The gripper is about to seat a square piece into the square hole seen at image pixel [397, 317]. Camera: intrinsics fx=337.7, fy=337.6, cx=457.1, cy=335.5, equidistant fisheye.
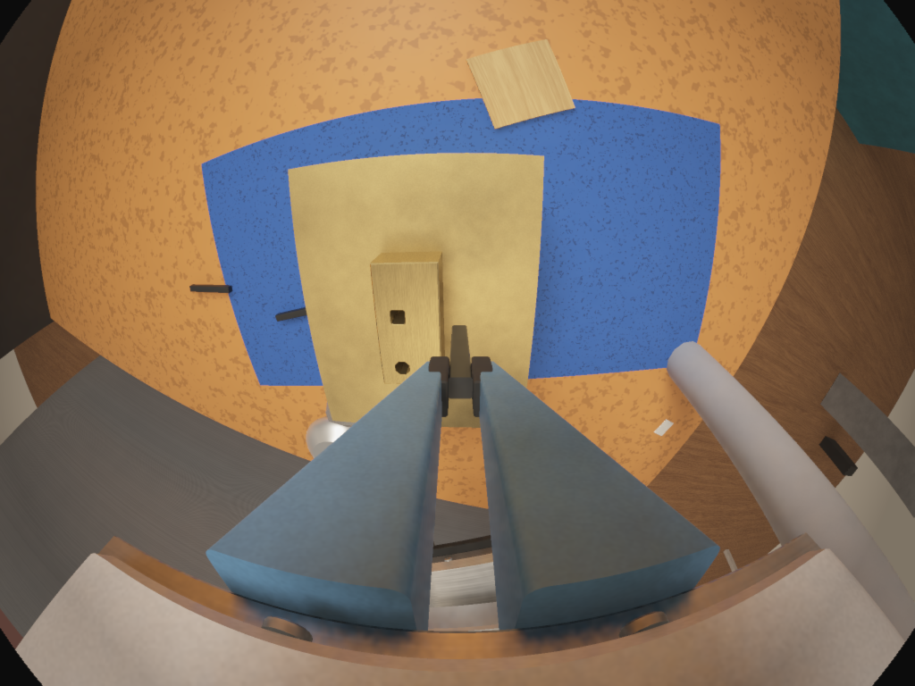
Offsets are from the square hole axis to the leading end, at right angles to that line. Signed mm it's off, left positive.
-32.3 mm

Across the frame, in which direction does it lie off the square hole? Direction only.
right

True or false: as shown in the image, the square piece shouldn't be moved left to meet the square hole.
False

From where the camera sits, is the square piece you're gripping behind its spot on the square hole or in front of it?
In front

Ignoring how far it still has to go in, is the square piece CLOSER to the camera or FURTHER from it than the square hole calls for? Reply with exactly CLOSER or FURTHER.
CLOSER

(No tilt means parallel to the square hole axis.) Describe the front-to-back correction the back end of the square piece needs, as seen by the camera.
Leaning away from the camera

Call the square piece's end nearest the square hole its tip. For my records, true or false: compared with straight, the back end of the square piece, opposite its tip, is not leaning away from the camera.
True

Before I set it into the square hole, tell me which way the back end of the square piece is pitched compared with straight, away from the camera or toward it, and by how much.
Toward the camera by 11.4°
